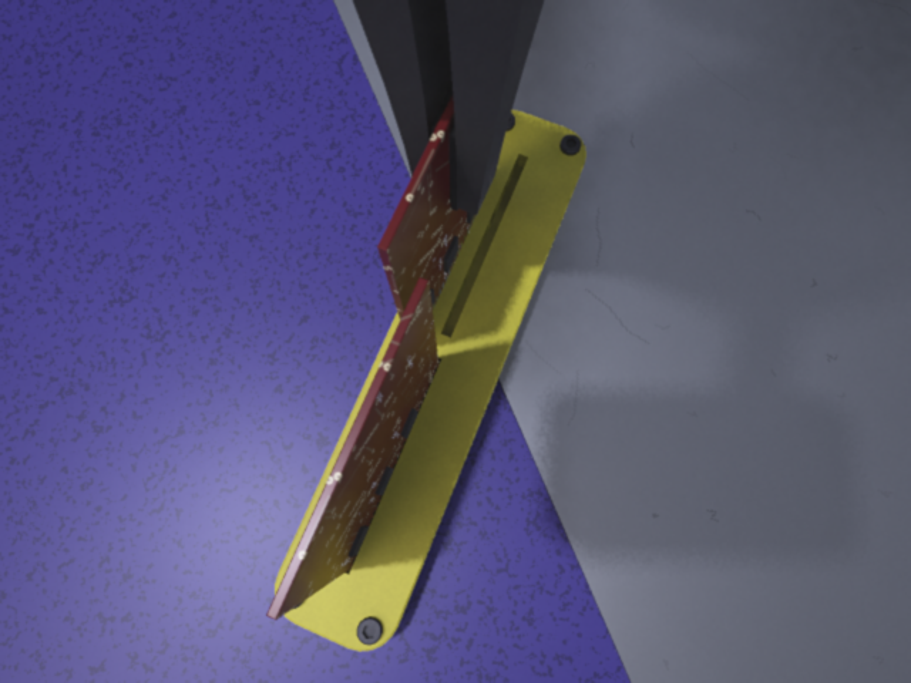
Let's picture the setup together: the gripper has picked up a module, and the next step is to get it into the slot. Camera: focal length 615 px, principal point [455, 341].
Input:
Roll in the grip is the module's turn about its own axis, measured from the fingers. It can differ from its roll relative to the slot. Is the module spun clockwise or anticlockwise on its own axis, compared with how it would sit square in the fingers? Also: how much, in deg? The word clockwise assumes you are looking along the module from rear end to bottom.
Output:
0°
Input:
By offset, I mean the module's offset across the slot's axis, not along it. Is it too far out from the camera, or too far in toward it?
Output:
Too far in toward the camera, 5.1 mm.
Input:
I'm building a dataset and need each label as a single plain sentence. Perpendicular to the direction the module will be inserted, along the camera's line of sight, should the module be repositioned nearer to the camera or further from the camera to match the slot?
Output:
It should be repositioned further from the camera.
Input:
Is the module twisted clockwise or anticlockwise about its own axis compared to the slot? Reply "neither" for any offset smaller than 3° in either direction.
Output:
neither
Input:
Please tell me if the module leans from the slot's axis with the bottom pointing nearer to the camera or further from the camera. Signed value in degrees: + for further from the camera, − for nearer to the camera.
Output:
0
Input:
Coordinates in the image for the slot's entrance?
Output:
[486, 242]
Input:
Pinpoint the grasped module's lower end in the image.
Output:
[454, 256]
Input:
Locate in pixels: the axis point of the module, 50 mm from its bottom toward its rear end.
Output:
[453, 152]
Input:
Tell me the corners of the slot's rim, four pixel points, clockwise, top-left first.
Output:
[518, 153], [528, 157], [450, 337], [440, 333]
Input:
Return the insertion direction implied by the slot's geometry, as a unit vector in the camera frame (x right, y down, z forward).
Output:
[0.00, 0.25, 0.97]
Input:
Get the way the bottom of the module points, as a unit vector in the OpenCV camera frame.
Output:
[0.00, 0.25, 0.97]
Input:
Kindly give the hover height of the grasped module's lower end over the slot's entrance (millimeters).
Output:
1.2 mm
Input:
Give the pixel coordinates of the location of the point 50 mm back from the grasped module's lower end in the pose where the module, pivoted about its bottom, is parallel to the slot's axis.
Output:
[453, 152]
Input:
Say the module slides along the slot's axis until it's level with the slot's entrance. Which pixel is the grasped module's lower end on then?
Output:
[454, 258]
